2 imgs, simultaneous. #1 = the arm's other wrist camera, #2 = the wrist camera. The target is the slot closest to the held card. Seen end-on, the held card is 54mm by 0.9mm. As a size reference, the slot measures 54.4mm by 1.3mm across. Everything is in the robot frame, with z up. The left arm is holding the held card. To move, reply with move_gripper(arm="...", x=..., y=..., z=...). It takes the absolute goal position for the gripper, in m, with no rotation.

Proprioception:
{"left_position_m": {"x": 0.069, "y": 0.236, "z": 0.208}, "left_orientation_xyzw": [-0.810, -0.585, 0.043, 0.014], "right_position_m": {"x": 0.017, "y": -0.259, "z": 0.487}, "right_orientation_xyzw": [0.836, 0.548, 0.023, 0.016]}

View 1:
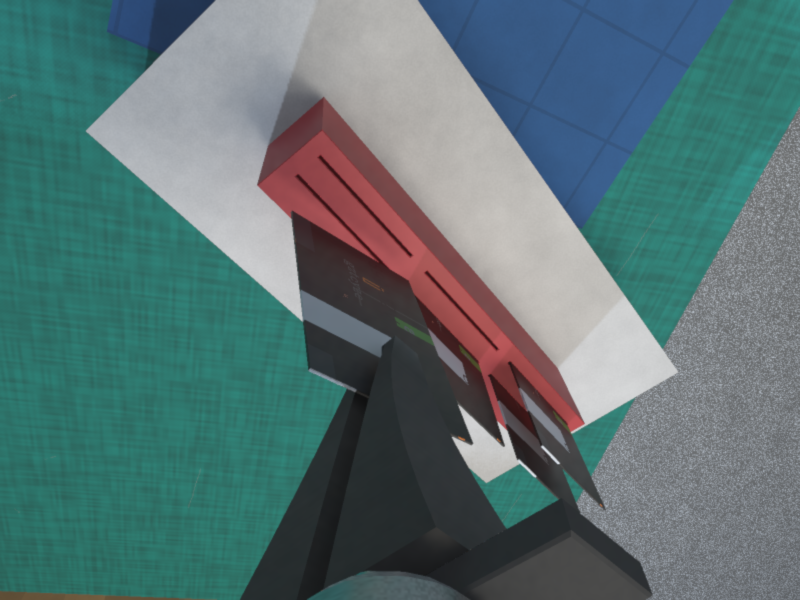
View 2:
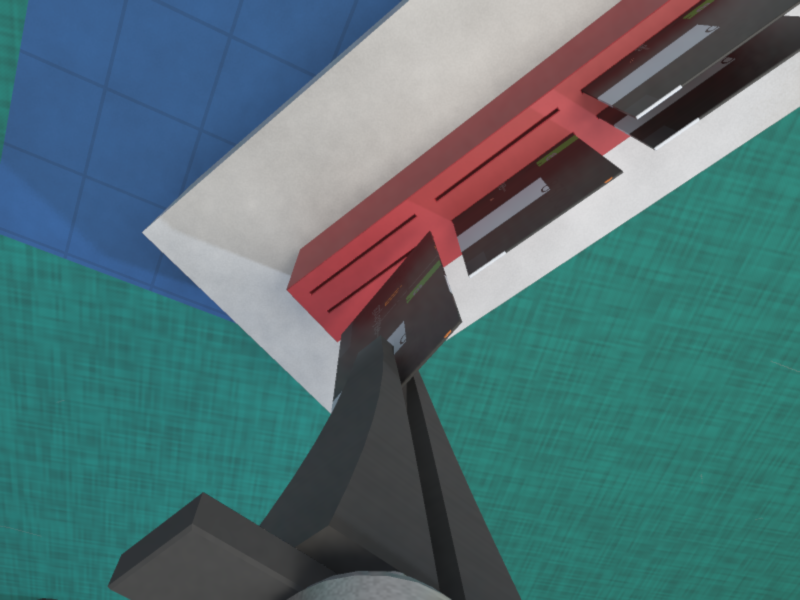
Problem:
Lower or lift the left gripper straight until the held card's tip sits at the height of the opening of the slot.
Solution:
move_gripper(arm="left", x=0.069, y=0.236, z=0.195)

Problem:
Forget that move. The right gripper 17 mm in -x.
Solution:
move_gripper(arm="right", x=0.000, y=-0.259, z=0.487)

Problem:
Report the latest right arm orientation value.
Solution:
[0.836, 0.548, 0.023, 0.016]
